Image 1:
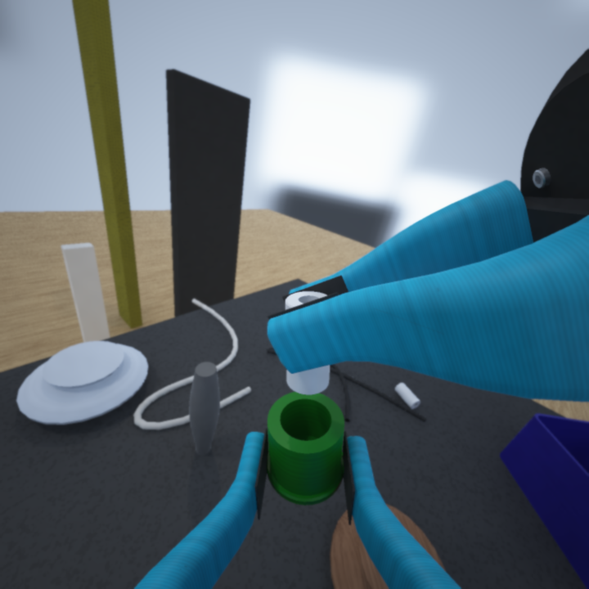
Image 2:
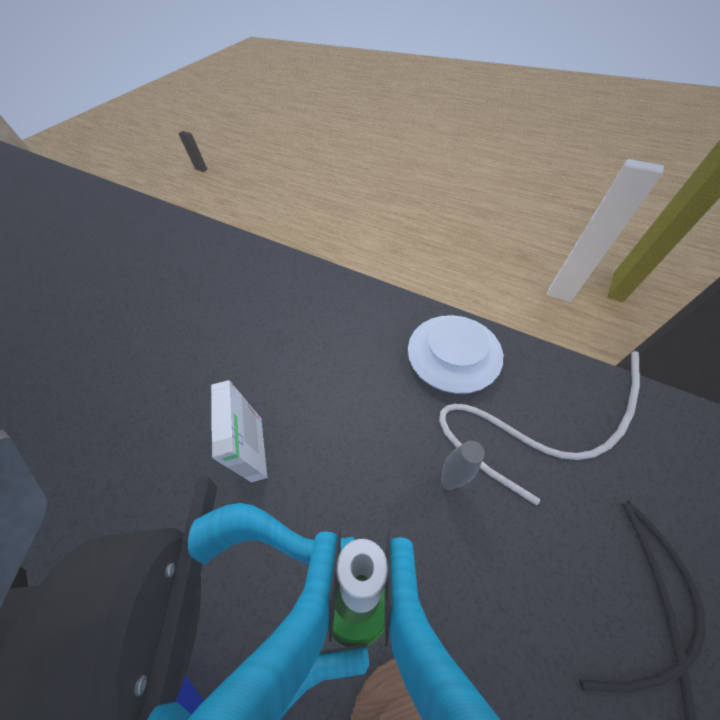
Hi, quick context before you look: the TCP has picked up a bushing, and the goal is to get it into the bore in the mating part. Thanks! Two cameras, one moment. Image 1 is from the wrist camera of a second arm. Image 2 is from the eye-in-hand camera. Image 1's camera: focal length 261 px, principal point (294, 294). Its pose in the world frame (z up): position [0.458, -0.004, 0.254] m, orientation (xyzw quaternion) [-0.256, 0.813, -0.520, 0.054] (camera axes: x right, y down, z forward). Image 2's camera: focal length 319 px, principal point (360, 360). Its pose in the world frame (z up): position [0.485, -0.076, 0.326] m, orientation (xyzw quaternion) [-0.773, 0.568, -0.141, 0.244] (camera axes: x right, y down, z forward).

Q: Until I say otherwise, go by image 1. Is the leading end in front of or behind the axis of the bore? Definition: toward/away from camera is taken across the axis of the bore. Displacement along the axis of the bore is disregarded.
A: Behind
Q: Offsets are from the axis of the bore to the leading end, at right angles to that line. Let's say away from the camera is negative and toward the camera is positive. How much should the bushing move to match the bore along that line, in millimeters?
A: +1.8 mm
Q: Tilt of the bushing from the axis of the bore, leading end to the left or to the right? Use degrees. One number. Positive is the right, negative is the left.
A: 0
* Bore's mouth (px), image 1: (305, 417)
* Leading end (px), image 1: (307, 379)
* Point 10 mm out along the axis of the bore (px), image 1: (306, 396)
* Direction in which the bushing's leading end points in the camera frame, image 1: [0.00, 0.93, 0.37]
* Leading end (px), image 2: (361, 586)
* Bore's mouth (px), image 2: (356, 592)
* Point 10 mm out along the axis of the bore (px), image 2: (356, 588)
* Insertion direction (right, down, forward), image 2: [-0.01, 0.69, 0.72]
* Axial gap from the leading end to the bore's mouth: 16.0 mm
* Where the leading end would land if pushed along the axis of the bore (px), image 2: (360, 593)
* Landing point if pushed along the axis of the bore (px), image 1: (307, 414)
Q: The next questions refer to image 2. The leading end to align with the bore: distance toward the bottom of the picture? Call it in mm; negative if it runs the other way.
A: -0.3
